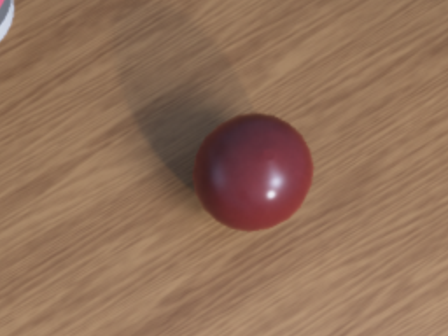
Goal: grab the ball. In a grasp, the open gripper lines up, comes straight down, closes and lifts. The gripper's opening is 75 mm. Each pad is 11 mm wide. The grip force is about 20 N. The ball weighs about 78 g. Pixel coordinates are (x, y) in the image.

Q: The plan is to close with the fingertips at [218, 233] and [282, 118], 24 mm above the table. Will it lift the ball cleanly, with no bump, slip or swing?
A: Yes
